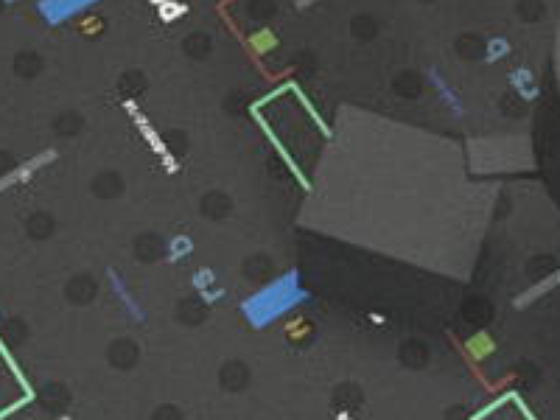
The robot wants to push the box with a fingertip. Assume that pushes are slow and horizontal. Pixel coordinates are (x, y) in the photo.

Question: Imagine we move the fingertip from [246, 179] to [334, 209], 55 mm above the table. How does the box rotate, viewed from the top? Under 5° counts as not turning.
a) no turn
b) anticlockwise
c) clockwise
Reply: a
